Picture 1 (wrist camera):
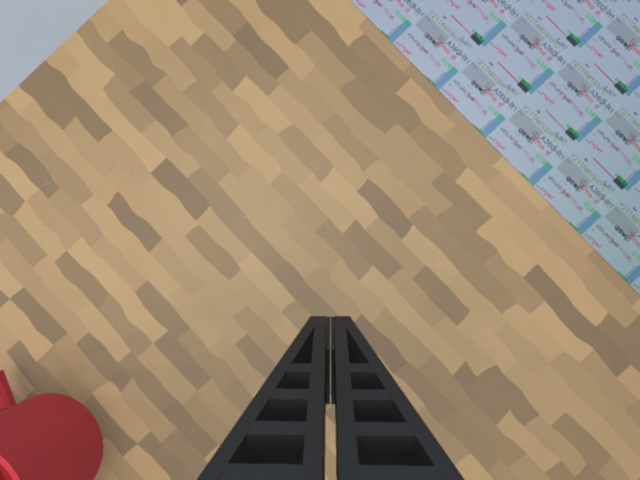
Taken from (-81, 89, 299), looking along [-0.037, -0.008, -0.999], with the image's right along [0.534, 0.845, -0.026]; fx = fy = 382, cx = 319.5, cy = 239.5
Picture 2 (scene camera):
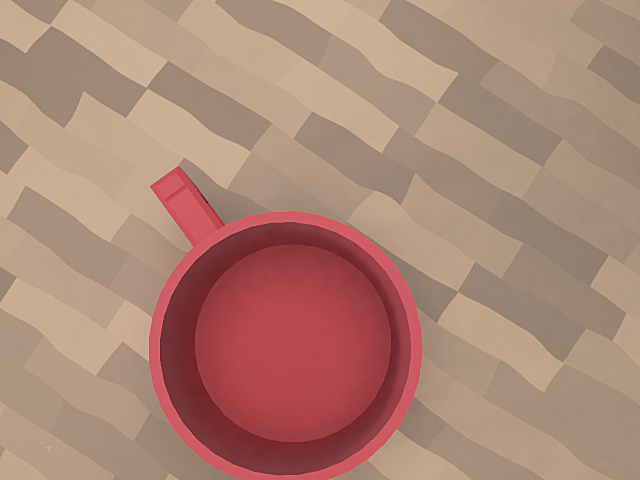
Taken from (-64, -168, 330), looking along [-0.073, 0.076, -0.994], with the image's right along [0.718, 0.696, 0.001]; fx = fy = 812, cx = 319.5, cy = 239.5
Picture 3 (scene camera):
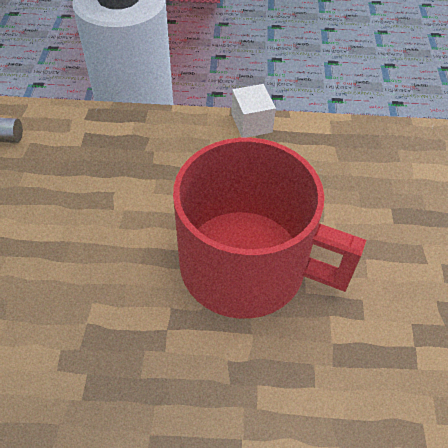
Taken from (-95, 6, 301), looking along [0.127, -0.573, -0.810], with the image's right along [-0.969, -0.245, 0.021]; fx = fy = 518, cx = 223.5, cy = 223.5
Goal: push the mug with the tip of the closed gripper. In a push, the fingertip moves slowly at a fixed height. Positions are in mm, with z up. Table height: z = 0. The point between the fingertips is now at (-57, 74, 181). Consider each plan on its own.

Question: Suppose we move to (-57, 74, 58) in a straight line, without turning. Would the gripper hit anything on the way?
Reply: No

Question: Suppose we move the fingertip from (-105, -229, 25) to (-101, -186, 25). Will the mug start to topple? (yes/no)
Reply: no

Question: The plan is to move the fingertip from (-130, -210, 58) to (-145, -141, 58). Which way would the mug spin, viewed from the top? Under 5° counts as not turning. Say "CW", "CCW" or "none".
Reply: CW

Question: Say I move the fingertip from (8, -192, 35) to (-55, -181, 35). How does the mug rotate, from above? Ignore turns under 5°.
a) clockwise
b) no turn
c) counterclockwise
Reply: b
